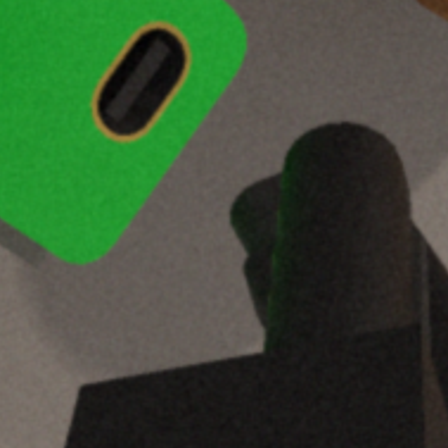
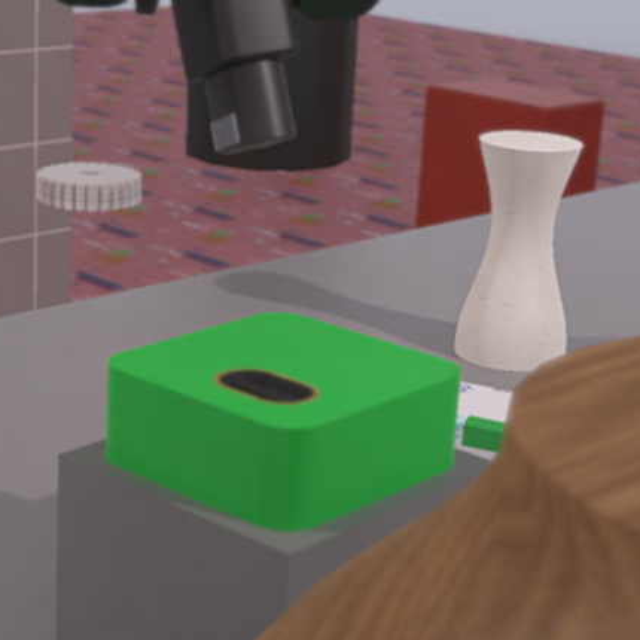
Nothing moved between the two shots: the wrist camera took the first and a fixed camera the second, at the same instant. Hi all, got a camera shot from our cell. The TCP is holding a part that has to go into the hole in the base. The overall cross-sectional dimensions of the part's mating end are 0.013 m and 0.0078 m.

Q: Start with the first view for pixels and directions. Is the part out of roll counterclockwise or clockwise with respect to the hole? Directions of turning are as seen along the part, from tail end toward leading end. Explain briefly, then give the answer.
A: Across its leading end, its midline runs from (229, 222) to (347, 175)
Matched to the hole, that would run from (241, 240) to (338, 156)
So it's rolled about 26° clockwise
Answer: clockwise

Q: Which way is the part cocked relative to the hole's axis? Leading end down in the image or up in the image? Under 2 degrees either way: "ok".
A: up

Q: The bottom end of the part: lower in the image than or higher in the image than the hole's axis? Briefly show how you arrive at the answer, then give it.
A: Leading end at (289, 198), hole at (141, 82)
Gap along the axis ≈ 30.7 mm
Pushed straight in, it lands at (125, 107)
Its miss has a component of 30.0 px down in the image
Scale that way ≈ 8.76 px/mm
Offset = 30.0 / 8.76 = 3.4 mm
Answer: lower

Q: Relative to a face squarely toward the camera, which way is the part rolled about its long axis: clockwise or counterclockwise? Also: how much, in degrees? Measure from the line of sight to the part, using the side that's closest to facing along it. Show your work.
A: Across its leading end, its midline runs from (229, 222) to (347, 175)
Square to the camera, that would run from (234, 232) to (343, 164)
So it's rolled about 14° clockwise
Answer: 14 degrees clockwise

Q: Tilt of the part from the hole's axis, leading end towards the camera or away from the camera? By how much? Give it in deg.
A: 5 degrees away

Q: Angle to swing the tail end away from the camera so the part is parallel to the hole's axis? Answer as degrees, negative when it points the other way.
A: 5
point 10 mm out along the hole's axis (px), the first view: (191, 108)
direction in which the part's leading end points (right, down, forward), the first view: [-0.41, -0.67, 0.62]
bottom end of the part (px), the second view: (257, 145)
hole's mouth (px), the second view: (266, 386)
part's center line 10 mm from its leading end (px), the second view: (241, 65)
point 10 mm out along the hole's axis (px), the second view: (270, 311)
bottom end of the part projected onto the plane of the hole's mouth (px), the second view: (245, 379)
